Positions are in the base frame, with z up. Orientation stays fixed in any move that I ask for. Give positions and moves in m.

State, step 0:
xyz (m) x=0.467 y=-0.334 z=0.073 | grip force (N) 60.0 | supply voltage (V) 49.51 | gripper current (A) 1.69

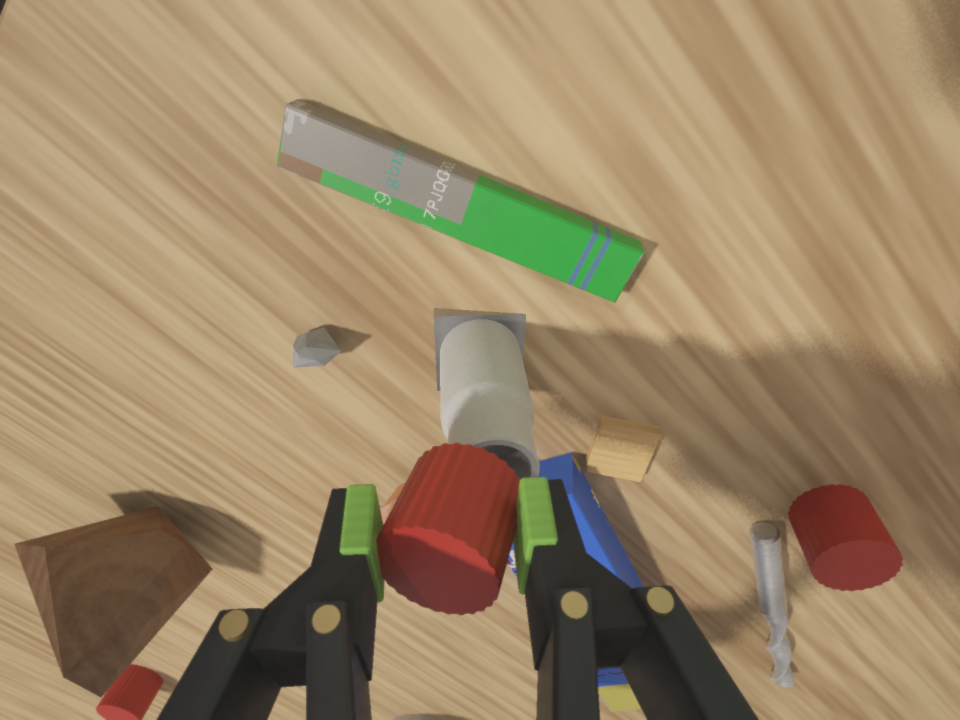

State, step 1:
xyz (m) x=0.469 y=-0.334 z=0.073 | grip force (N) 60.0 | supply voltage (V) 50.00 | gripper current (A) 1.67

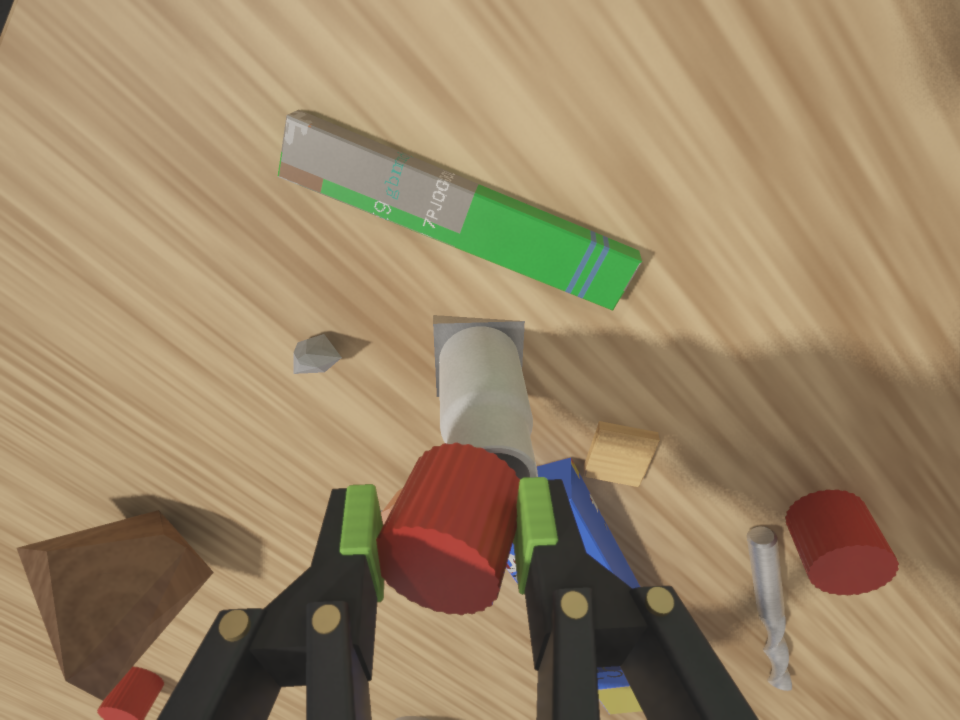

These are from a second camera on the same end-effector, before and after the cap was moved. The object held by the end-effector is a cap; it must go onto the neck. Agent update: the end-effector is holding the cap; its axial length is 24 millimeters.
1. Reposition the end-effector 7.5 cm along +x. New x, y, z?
x=0.544 y=-0.334 z=0.073
